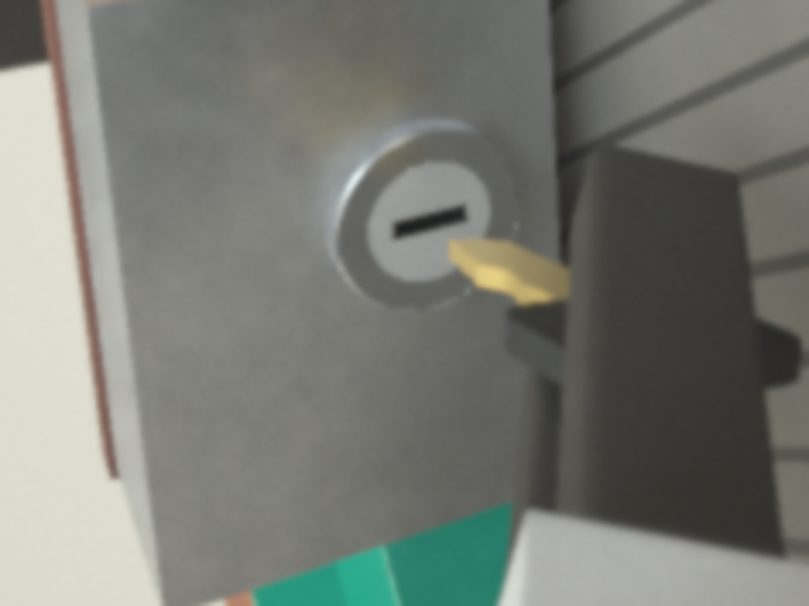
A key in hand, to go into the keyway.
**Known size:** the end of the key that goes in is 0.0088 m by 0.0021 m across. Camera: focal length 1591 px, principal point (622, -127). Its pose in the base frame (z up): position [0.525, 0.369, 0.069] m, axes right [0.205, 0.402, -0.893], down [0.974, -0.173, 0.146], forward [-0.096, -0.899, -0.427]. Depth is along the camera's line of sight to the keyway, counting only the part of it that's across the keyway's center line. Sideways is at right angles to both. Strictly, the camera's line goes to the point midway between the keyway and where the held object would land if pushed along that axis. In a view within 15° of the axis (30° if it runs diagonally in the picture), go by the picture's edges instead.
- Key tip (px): (460, 249)
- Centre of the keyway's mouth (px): (430, 221)
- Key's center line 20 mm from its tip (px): (548, 292)
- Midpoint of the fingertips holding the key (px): (627, 294)
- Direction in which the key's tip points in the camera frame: [-0.52, -0.01, 0.85]
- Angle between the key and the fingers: 37 degrees
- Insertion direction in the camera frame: [-0.45, -0.23, 0.86]
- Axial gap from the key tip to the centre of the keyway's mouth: 12.2 mm
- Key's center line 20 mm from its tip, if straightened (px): (534, 338)
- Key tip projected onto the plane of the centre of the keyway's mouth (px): (422, 203)
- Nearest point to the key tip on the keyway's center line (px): (468, 268)

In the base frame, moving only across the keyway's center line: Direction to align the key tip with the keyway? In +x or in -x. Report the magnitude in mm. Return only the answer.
+x, 2.4 mm

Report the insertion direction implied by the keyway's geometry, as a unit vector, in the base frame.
[-0.40, -0.92, 0.00]

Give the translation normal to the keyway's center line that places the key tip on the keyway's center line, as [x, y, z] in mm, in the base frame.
[2.4, -1.0, -0.8]

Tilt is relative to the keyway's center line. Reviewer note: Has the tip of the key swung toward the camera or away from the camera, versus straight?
The tip has swung 7° away from the camera.

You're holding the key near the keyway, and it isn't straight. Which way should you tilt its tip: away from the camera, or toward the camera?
toward

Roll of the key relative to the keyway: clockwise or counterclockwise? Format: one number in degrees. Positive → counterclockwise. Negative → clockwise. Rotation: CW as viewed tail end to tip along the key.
-12

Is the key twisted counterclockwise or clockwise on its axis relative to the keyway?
Clockwise

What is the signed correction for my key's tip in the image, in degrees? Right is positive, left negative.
11°

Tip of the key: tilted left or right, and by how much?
Left by 11°

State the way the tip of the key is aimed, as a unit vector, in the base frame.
[-0.20, -0.98, 0.10]

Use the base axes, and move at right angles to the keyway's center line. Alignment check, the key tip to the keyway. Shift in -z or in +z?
-z

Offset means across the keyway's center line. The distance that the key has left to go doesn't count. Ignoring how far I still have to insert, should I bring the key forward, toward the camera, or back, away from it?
I should bring it back.

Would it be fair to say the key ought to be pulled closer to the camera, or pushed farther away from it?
pushed
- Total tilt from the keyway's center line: 13 degrees
